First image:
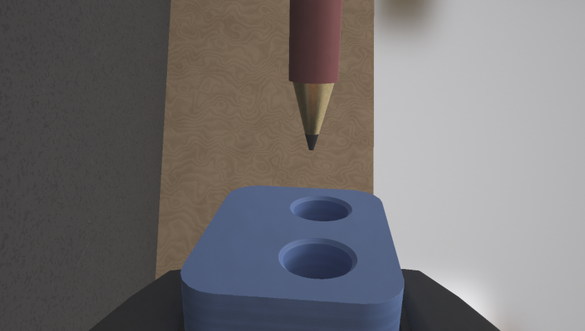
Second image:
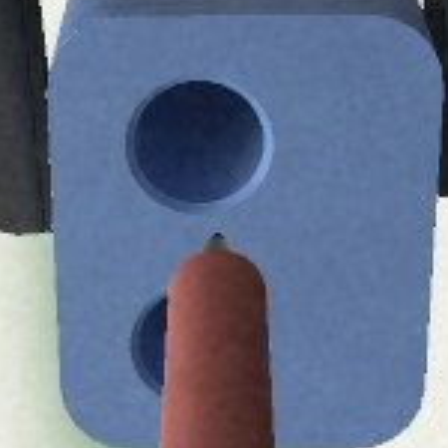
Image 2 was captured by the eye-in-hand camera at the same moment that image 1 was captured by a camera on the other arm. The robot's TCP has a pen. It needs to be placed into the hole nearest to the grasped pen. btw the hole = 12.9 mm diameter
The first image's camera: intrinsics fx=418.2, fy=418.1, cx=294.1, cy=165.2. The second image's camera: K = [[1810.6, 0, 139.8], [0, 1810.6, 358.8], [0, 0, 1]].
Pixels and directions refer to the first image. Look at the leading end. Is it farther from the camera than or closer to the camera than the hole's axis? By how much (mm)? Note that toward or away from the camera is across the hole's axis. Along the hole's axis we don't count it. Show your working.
The first image: leading end at (311, 149), hole at (317, 256)
The second image: leading end at (217, 236), hole at (199, 145)
Let g be the gap along the axis, d the offset away from the first image's camera, and s the offset to the right in the first image
s ≈ -1.8 mm
In the first image it looks 17.8 mm out along the axis: 0.86 g + 0.51 d + 0.01 s = 17.8
In the second image it looks 7.9 mm out along the axis: 0.36 g + 0.93 d + 0.05 s = 7.9
Solving: g = 20.3 mm, d = 0.7 mm
Final answer: Farther, 0.7 mm
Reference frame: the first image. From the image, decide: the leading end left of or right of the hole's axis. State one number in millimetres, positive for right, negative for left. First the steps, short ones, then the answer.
Leading end at (311, 149), hole at (317, 256)
Gap along the axis ≈ 20.2 mm
Pushed straight in, it lands at (308, 253)
Its miss has a component of 9.6 px left
Scale that way ≈ 5.4 px/mm
Offset = 9.6 / 5.4 = 1.8 mm
Final answer: -1.8
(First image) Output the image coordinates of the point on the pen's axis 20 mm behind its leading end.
(315, 26)
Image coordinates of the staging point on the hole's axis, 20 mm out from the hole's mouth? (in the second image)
(197, 227)
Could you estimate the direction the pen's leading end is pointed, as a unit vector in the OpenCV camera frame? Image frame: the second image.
[0.04, -0.47, 0.88]
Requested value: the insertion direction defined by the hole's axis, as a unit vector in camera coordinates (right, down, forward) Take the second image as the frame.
[0.04, -0.47, 0.88]
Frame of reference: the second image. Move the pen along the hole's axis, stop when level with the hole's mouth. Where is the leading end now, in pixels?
(217, 153)
